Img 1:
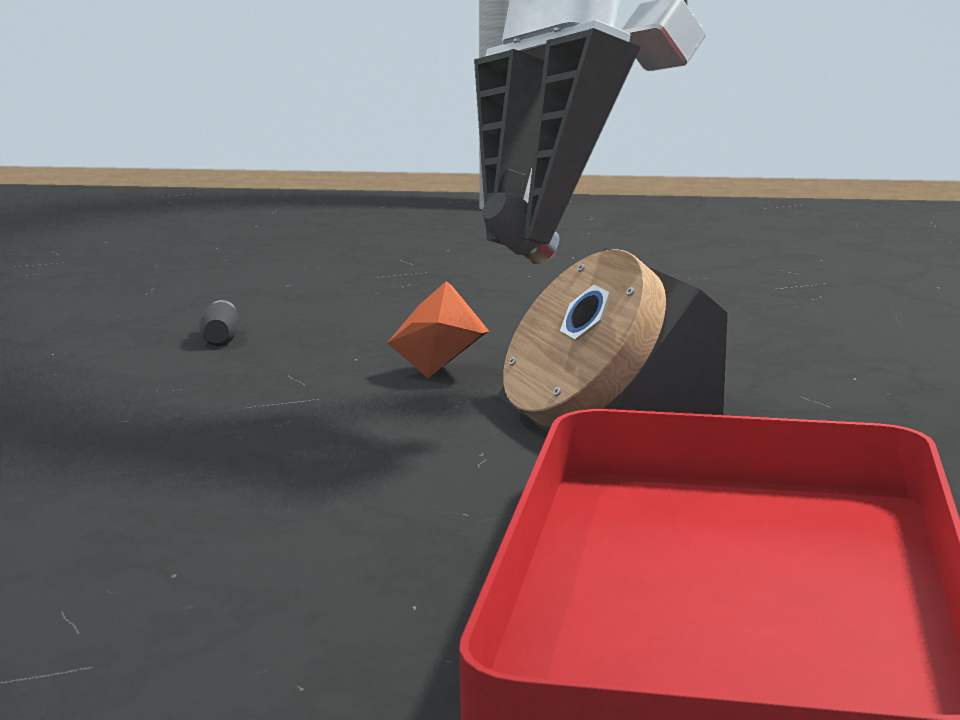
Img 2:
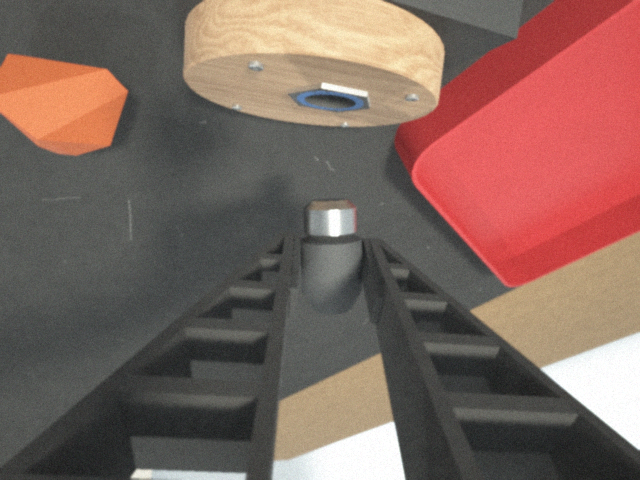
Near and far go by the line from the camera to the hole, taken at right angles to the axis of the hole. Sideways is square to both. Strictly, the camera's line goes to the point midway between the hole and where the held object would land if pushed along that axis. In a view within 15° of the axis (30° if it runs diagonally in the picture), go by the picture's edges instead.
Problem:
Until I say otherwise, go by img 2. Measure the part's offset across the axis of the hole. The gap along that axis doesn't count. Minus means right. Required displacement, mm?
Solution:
2.9 mm
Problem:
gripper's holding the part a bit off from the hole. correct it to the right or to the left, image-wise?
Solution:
to the left
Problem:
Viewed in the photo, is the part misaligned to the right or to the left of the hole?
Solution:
Right
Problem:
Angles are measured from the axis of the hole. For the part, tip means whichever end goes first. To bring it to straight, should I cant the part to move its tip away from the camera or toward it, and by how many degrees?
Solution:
Tip away from the camera, 2.7°
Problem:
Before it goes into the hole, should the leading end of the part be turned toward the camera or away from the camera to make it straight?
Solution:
away
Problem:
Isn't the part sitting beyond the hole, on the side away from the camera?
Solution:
No
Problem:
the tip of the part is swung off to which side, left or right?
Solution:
left
